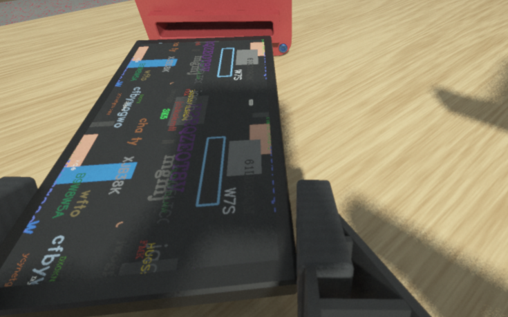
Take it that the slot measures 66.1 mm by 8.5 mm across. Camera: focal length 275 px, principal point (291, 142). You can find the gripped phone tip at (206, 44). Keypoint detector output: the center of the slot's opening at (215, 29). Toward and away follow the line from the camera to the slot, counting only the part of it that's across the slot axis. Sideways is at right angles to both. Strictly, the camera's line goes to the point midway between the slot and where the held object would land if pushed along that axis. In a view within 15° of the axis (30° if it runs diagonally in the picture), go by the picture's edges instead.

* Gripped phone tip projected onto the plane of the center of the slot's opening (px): (214, 24)

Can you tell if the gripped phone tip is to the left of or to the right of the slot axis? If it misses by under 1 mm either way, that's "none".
Left
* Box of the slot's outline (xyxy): [154, 21, 273, 37]

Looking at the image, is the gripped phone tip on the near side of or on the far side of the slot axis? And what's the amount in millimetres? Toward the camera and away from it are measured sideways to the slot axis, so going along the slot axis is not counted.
2.5 mm to the near side

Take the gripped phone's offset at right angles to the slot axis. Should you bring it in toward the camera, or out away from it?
Out away from it
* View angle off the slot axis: 25 deg
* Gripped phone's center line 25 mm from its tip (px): (199, 70)

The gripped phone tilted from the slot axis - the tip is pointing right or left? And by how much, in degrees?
3 deg left

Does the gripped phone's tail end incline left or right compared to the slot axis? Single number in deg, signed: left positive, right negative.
-3
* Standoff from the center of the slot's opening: 25.6 mm
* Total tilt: 3 deg
